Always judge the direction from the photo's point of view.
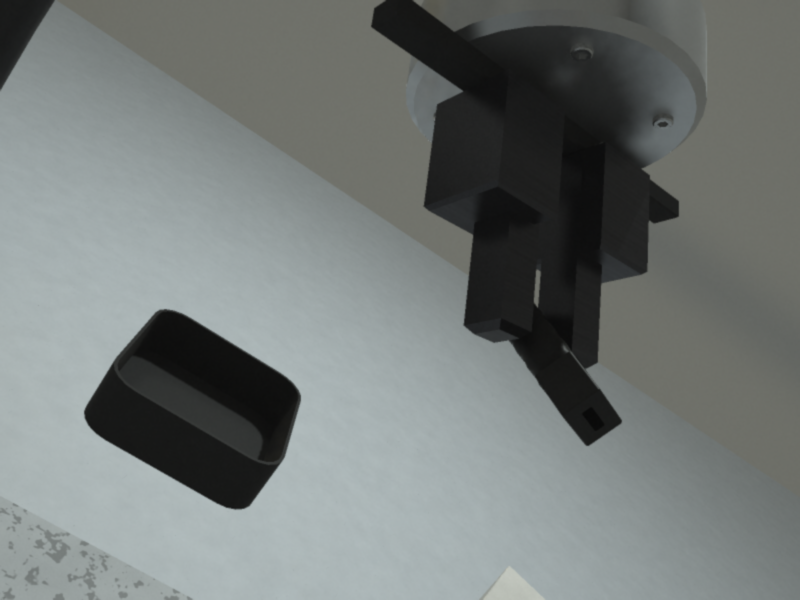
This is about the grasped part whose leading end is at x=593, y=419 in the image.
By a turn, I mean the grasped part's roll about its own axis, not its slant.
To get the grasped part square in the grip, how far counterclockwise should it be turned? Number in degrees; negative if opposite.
19
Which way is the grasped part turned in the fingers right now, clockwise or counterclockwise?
clockwise
